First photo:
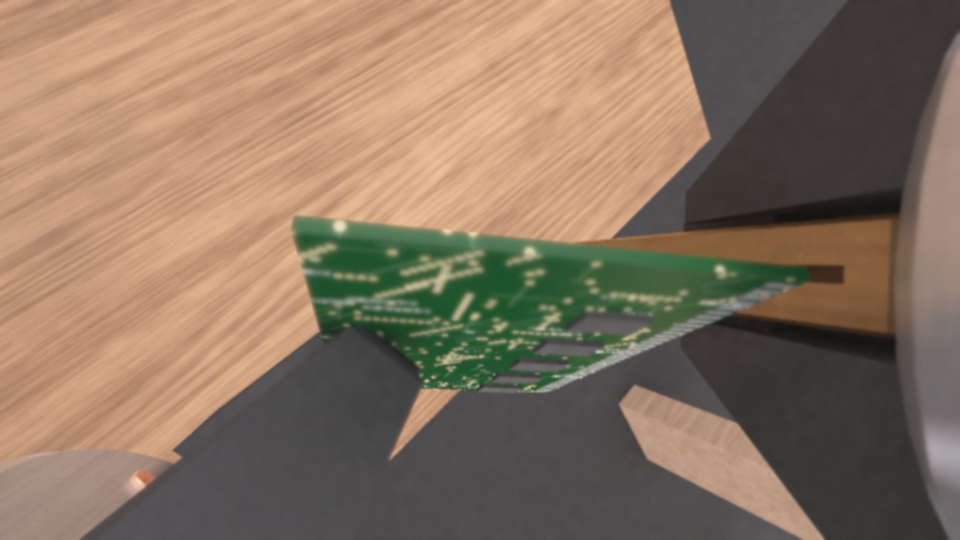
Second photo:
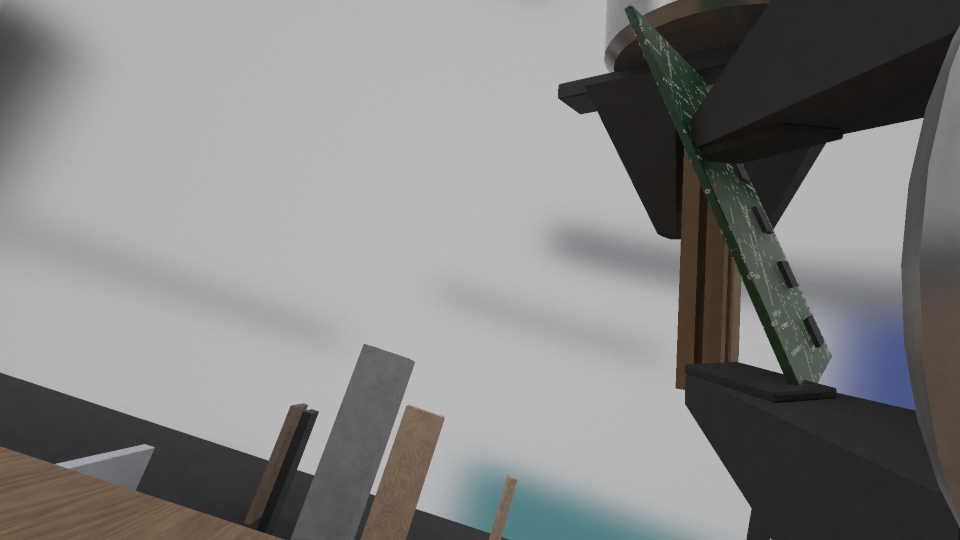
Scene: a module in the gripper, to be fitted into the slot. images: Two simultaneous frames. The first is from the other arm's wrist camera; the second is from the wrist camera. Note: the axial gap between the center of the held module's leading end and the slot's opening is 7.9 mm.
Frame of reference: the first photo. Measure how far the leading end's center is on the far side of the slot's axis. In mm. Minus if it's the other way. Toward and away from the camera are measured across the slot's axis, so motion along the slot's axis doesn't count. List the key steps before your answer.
The first photo: leading end at (623, 355), slot at (642, 269)
The second photo: leading end at (760, 209), slot at (702, 238)
Let g be the gap along the axis, d the offset away from the first photo's camera, and s the offset downward in the first photo
s ≈ 16.5 mm
In the first photo it looks 2.9 mm out along the axis: 0.84 g + 0.54 d - 0.05 s = 2.9
In the second photo it looks -12.7 mm across the axis (down is positive): 0.87 d - 0.49 s = -12.7
Solving: g = 7.8 mm, d = -5.3 mm
So: -5.3

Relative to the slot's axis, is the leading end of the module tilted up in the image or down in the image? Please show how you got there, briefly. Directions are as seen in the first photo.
Leading end at (623, 355)
50 mm back along its center line: (342, 341)
If it were straight, that would be at (340, 362)
The difference has a component of 19.8 px up in the image
At about 6.32 px/mm, that's 19.8 / 6.32 = 3.1 mm
Its back end leans asin(3.1 / 50) = 4° that way, so its leading end points down in the image
So: down

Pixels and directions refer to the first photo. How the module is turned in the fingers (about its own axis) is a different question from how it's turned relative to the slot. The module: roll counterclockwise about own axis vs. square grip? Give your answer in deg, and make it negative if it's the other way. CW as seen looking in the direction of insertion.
23

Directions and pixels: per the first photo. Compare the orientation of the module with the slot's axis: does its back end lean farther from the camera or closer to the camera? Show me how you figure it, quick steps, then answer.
If it were straight, the module would be seen about 59° from end-on
It's seen about 61° from end-on
Its back end leans 61 - 59 = 2° farther from the camera, so its leading end points closer to the camera
So: farther

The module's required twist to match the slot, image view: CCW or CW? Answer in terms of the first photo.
CW

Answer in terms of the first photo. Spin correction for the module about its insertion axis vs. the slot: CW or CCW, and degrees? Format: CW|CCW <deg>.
CW 23
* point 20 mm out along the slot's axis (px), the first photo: (550, 266)
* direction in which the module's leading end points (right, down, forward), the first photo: [0.97, 0.08, 0.21]
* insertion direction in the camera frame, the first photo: [0.97, 0.02, 0.25]
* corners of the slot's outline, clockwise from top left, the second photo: (702, 106), (711, 105), (701, 371), (693, 370)
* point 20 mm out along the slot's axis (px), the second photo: (685, 231)
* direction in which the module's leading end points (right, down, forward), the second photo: [0.64, -0.01, 0.77]
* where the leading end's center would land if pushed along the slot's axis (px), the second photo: (763, 213)
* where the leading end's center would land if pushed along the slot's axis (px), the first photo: (661, 354)
